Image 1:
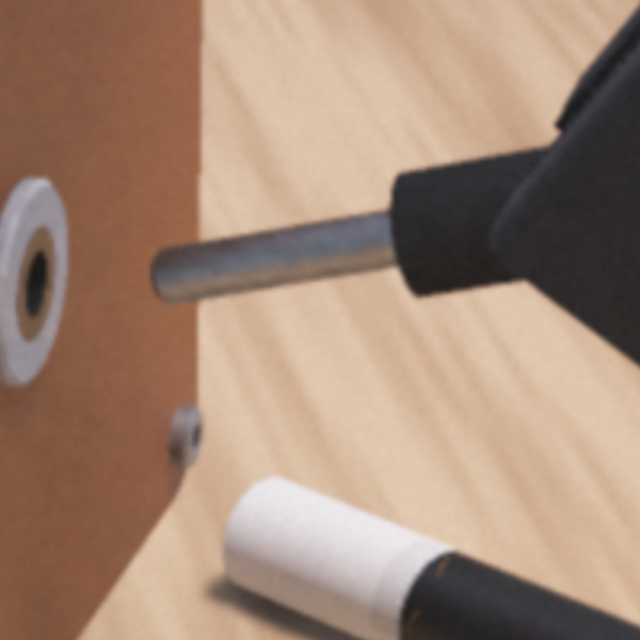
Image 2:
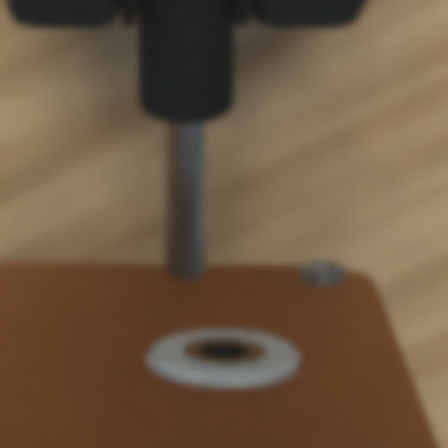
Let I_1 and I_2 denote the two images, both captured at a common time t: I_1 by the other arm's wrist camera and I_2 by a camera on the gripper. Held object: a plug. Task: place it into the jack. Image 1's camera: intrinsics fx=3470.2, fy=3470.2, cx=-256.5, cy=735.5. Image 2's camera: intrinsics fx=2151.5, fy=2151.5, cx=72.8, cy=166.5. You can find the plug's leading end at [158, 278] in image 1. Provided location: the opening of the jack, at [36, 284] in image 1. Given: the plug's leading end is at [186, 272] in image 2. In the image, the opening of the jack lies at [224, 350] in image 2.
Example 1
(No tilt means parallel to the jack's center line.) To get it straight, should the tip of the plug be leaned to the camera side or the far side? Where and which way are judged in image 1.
Lean it 6° to the camera side.
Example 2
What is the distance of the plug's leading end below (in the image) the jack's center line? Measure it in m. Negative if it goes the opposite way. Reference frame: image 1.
-0.0013
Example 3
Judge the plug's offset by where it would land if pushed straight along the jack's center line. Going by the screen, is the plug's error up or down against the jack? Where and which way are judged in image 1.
The error is up on the screen.
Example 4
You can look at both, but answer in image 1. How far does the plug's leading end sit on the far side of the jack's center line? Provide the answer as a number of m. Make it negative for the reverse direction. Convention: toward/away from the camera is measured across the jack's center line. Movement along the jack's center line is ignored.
0.0035
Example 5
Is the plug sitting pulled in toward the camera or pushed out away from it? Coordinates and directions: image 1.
Pushed out away from the camera, 3.5 mm.
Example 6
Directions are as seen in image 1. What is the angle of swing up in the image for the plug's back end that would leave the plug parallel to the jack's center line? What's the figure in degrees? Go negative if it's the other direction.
-15
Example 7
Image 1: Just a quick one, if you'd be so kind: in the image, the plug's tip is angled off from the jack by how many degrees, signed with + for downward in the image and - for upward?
+15°
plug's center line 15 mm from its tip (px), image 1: [367, 242]
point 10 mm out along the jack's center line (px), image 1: [176, 300]
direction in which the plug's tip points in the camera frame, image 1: [-0.87, 0.10, 0.48]
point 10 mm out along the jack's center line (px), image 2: [226, 248]
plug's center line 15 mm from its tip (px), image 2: [186, 131]
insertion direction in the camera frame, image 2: [0.00, 0.97, 0.23]
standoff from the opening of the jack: 0.0076 m
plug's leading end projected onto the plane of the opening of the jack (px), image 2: [185, 349]
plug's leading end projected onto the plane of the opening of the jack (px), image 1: [53, 266]
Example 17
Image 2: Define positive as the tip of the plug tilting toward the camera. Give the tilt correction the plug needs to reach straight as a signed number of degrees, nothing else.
16
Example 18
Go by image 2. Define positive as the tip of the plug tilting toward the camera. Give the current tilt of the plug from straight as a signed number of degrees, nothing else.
-16
